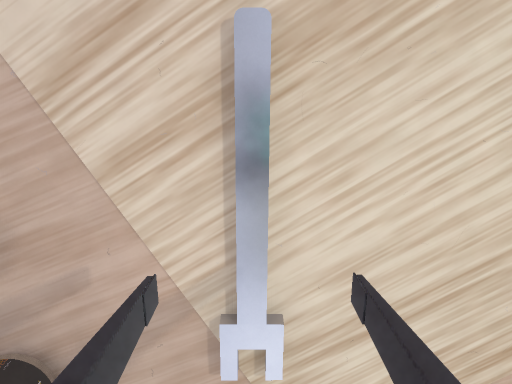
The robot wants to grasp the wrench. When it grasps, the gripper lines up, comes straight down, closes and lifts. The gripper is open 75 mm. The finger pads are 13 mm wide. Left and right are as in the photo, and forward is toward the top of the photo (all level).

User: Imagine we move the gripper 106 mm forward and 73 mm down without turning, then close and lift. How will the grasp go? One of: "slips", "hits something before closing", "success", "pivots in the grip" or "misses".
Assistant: pivots in the grip

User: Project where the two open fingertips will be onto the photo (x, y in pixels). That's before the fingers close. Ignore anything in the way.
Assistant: (182, 32) and (326, 31)
